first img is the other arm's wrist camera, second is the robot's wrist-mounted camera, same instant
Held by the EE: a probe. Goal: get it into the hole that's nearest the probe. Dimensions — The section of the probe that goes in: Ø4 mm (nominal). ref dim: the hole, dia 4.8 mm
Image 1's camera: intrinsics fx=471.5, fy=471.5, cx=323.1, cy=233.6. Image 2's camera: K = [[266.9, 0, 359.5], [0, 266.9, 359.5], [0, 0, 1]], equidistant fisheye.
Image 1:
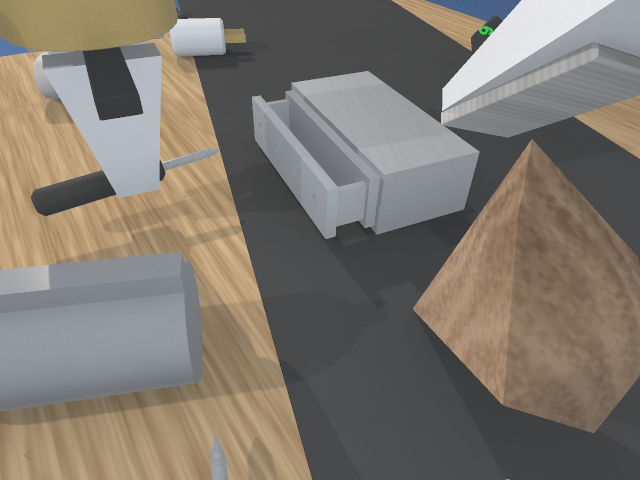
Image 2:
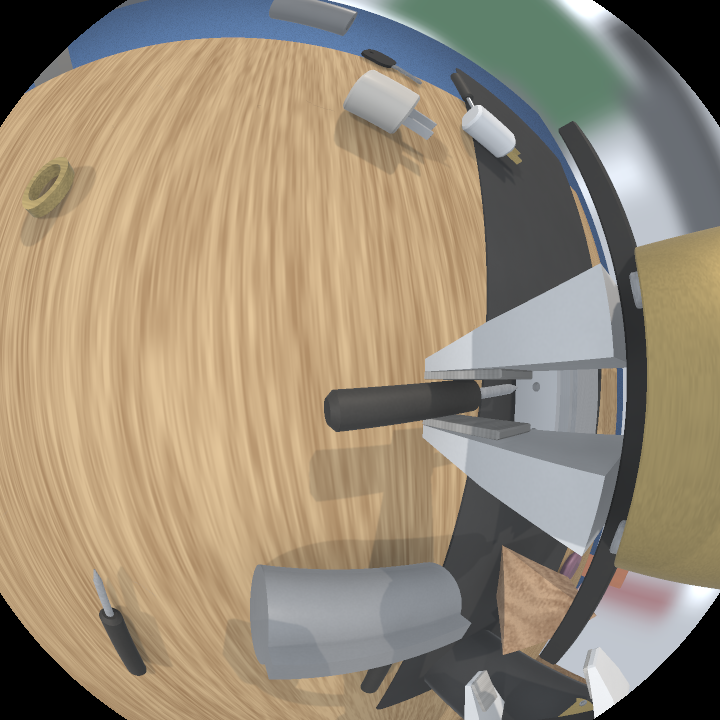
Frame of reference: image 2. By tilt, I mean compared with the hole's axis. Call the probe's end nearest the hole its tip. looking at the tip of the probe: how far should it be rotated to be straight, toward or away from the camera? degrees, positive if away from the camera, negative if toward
+3°

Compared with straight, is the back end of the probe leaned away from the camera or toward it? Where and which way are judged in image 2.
Away from the camera

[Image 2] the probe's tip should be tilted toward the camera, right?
no

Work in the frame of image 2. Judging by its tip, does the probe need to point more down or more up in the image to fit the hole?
down

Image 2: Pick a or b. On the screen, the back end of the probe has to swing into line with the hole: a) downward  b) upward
b

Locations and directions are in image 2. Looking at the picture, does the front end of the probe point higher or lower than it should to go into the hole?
higher

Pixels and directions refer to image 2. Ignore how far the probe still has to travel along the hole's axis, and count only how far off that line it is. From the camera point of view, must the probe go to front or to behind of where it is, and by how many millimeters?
To behind, 5.4 mm

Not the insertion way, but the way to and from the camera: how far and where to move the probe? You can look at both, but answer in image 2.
5.4 mm farther from the camera
